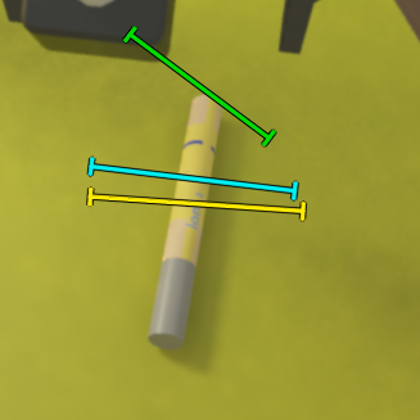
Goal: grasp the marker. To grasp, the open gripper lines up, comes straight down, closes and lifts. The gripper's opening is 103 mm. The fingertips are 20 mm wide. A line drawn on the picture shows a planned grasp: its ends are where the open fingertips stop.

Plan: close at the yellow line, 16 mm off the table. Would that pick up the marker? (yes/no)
no
